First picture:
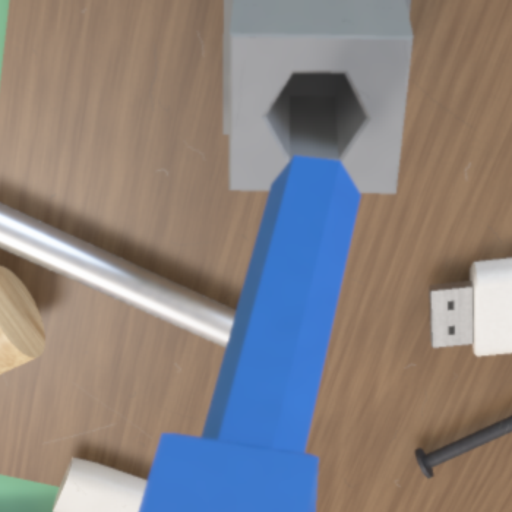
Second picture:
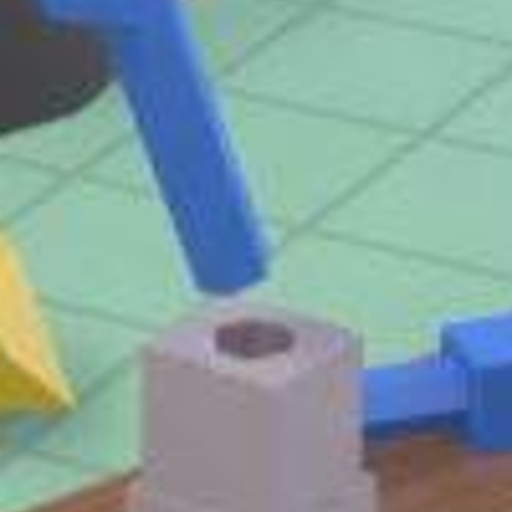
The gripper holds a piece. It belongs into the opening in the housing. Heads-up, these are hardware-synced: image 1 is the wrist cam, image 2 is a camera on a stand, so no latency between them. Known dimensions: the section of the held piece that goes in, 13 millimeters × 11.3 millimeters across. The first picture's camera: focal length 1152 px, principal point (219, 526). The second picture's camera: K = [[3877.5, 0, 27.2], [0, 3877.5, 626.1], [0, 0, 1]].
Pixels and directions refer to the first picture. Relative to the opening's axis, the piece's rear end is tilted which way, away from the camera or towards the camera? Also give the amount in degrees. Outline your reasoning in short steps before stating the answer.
Tip at (315, 189)
50 mm back along its center line: (245, 472)
If it were straight, that would be at (322, 392)
The difference has a component of 91.0 px away from the camera
At about 6.87 px/mm, that's 91.0 / 6.87 = 13.2 mm
Its rear end leans asin(13.2 / 50) = 15° that way, so its tip points towards the camera
Answer: Away, 15 degrees
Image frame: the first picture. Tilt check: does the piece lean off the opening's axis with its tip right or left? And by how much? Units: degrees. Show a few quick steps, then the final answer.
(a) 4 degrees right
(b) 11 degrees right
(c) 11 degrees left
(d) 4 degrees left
Tip at (315, 189)
50 mm back along its center line: (245, 472)
If it were straight, that would be at (322, 392)
The difference has a component of 83.1 px left
At about 8.62 px/mm, that's 83.1 / 8.62 = 9.6 mm
Its rear end leans asin(9.6 / 50) = 11° that way, so its tip points right
Answer: b
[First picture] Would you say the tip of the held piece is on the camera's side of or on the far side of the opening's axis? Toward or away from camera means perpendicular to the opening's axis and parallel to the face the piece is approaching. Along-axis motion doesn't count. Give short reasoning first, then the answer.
The first picture: tip at (315, 189), opening at (316, 118)
The second picture: tip at (234, 273), opening at (252, 337)
Let g be the gap along the axis, d the offset away from the first picture's camera, and s the offset to the right in the first picture
s ≈ -0.4 mm
In the first picture it looks 9.6 mm out along the axis: 0.38 g + 0.92 d = 9.6
In the second picture it looks 10.0 mm out along the axis: 0.9 g - 0.38 d - 0.23 s = 10.0
Solving: g = 13.1 mm, d = 5.0 mm
Answer: Far side
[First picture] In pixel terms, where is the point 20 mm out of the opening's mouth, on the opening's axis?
(318, 177)
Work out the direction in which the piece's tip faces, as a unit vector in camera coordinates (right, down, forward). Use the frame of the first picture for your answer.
[0.21, -0.83, 0.51]
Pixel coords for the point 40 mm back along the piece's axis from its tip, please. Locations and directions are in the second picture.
(155, 59)
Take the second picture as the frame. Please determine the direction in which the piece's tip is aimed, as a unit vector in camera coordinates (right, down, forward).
[0.33, 0.75, 0.58]
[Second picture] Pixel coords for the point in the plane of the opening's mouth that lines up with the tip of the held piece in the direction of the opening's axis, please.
(234, 349)
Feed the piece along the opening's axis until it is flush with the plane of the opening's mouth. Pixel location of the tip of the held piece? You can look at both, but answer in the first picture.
(314, 149)
